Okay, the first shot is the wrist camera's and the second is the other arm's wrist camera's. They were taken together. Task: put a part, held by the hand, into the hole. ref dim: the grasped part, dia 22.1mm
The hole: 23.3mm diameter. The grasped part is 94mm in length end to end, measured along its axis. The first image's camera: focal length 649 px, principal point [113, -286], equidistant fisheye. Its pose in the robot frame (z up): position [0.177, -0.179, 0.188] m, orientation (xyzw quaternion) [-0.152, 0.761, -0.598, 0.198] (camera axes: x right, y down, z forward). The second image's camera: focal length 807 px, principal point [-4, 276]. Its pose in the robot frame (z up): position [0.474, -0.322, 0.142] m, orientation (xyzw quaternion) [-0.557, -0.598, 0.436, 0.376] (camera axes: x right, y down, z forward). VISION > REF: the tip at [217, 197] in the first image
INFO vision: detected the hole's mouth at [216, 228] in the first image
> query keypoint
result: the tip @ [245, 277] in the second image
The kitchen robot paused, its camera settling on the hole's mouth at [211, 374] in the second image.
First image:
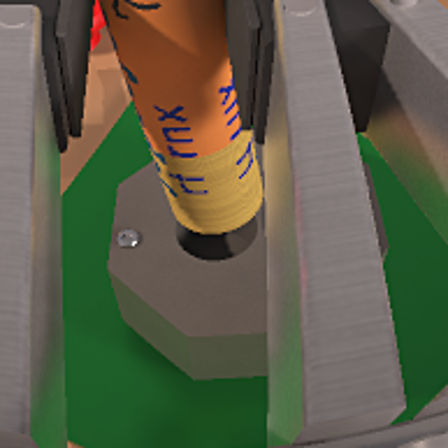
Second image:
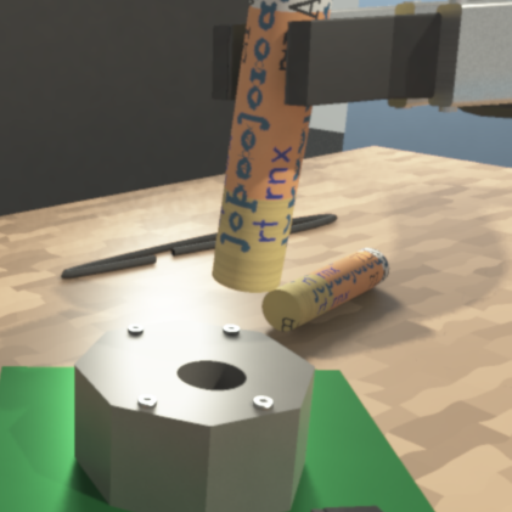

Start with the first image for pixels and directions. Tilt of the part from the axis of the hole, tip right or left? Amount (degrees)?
7° right
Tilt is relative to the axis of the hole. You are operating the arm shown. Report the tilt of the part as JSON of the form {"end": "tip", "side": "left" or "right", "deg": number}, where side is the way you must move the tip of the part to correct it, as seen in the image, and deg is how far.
{"end": "tip", "side": "left", "deg": 7}
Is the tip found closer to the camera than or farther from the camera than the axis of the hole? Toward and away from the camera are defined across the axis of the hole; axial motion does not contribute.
closer
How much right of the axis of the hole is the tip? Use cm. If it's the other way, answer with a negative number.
0.1
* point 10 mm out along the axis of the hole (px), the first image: [215, 210]
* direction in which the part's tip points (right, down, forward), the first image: [0.24, 0.95, 0.20]
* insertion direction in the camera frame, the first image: [0.12, 0.97, 0.21]
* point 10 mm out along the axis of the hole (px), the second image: [212, 348]
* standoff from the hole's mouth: 3.3 cm
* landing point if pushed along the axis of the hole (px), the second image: [238, 368]
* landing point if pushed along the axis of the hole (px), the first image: [219, 259]
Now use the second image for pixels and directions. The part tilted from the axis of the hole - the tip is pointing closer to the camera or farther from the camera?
farther
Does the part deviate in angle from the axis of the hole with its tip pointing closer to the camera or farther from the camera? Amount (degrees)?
5° farther
